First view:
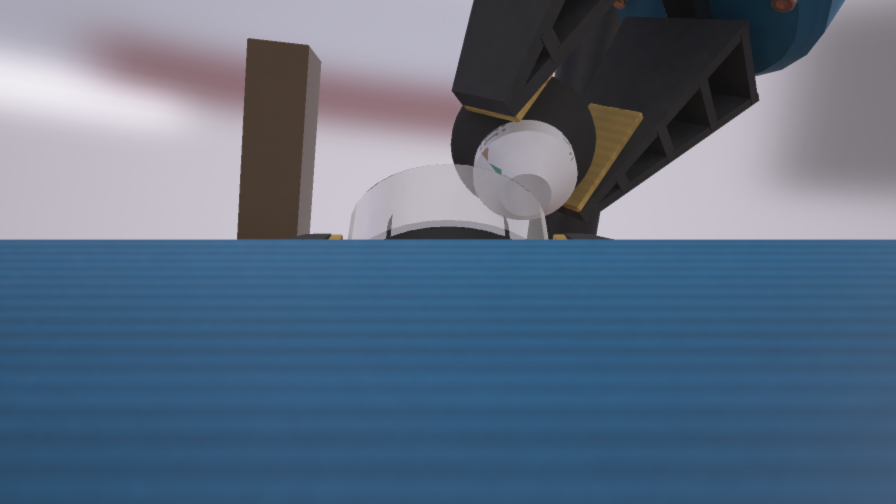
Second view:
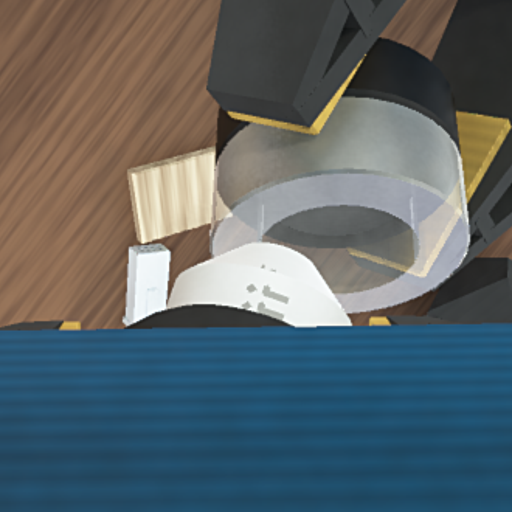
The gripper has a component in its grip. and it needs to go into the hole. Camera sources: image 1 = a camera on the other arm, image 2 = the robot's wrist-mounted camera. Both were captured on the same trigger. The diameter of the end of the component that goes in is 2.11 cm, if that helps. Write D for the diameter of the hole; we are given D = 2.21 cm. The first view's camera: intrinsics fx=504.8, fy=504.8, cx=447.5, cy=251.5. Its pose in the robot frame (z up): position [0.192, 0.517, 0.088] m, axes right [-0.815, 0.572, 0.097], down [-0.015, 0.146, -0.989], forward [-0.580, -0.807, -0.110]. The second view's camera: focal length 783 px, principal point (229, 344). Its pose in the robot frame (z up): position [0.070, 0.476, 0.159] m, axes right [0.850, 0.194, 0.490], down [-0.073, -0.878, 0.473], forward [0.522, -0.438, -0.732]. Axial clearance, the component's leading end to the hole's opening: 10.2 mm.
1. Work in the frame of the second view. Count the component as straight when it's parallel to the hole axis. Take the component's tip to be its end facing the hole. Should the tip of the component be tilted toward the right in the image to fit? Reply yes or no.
no
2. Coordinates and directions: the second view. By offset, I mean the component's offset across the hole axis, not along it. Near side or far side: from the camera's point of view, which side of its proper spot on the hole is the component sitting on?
Near side
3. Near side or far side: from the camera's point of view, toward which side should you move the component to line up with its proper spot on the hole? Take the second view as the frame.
Far side
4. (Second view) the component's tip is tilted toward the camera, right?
yes
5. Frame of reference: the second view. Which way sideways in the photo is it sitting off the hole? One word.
left
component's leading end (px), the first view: (526, 195)
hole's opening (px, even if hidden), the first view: (448, 233)
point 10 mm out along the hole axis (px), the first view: (448, 193)
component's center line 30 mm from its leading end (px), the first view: (520, 126)
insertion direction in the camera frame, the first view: [0.00, 0.80, -0.59]
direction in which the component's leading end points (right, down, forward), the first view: [-0.07, 0.64, -0.77]
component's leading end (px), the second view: (276, 265)
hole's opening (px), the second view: (337, 253)
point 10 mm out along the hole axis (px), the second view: (338, 317)
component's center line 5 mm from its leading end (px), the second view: (265, 302)
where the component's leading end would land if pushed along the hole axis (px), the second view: (277, 195)
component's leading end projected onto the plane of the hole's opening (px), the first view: (531, 236)
